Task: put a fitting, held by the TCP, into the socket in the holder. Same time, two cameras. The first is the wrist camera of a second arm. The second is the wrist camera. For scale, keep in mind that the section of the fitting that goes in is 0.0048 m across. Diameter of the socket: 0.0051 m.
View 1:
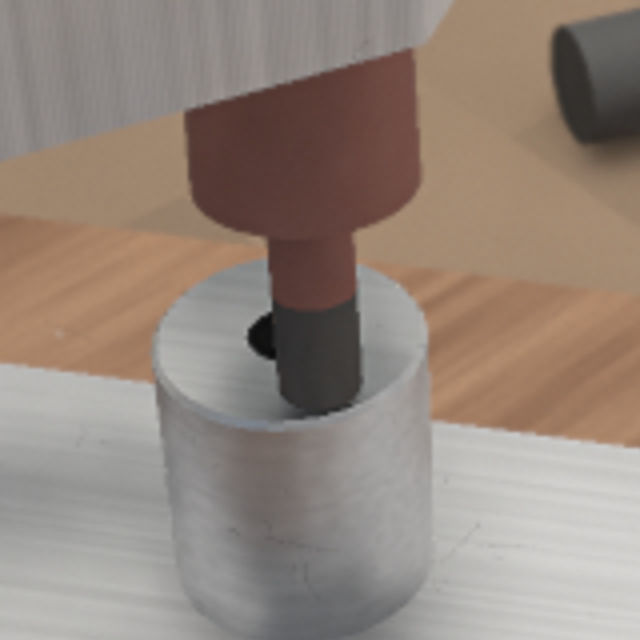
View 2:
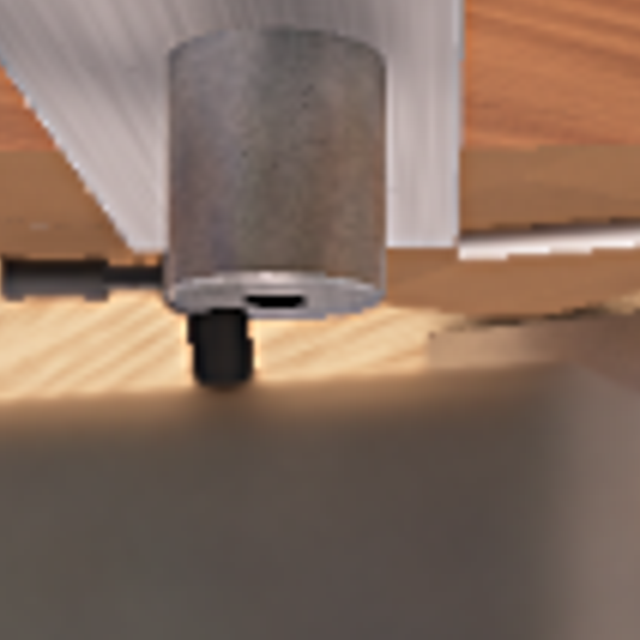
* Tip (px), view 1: [320, 387]
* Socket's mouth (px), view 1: [289, 334]
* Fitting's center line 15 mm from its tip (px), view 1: [305, 160]
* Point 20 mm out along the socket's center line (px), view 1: [267, 52]
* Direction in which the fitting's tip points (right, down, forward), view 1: [-0.02, 0.87, 0.49]
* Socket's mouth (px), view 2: [275, 301]
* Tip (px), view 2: [217, 315]
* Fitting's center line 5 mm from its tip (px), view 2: [224, 379]
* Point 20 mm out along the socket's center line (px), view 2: [275, 569]
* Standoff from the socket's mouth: 0.4 mm
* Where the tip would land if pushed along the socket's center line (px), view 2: [217, 309]
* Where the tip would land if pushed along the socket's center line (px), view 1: [321, 392]
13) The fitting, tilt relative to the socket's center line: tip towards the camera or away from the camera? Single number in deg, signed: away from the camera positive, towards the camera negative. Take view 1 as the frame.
-6
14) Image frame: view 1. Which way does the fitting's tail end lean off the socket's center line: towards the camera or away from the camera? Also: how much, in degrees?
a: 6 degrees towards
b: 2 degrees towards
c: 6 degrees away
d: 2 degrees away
c
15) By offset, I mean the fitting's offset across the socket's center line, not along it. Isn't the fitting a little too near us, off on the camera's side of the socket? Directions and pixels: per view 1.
Yes
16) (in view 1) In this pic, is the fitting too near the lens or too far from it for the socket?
Too near
